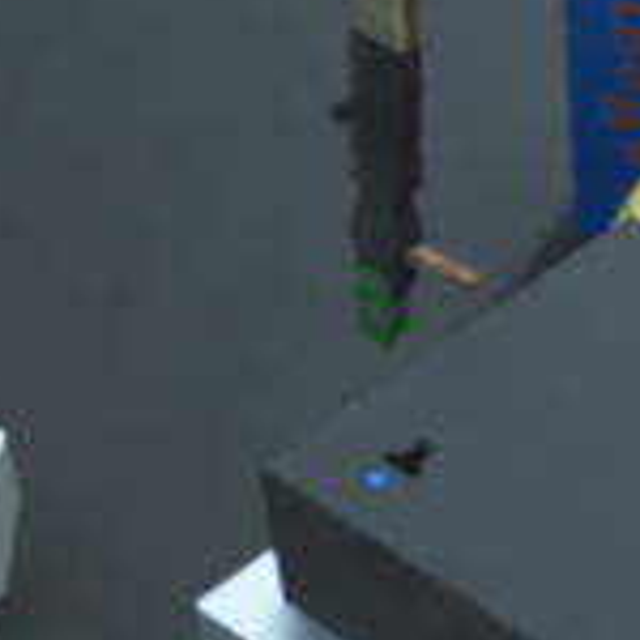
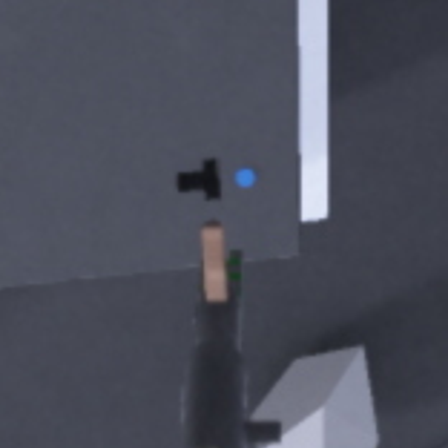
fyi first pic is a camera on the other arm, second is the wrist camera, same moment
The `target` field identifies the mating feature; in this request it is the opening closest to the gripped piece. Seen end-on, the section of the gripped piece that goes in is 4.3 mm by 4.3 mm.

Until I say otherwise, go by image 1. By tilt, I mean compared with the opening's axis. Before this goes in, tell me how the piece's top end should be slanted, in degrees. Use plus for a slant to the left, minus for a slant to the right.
+5°

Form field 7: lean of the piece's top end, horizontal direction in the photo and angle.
Right, 5°

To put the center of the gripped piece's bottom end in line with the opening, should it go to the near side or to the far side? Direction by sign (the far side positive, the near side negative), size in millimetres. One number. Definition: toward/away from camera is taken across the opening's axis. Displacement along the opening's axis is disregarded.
-0.4

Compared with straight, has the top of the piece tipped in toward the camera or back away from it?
It has tipped 8 degrees back away from the camera.

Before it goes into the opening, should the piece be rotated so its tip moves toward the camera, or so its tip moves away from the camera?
It should be rotated so its tip moves away from the camera.
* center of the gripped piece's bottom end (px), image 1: (388, 333)
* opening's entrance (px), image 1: (413, 457)
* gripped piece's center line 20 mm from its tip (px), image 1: (386, 149)
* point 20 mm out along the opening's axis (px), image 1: (395, 304)
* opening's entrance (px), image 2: (198, 180)
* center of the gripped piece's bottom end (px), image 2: (222, 266)
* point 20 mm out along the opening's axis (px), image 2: (222, 279)
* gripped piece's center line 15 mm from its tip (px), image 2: (217, 359)
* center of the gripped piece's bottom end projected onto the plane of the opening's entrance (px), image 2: (203, 188)
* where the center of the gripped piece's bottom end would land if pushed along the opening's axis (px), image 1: (403, 455)

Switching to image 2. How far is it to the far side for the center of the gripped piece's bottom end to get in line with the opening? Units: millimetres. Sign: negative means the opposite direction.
-1.0

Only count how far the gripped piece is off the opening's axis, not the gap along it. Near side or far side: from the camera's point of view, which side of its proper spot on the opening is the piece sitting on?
Far side
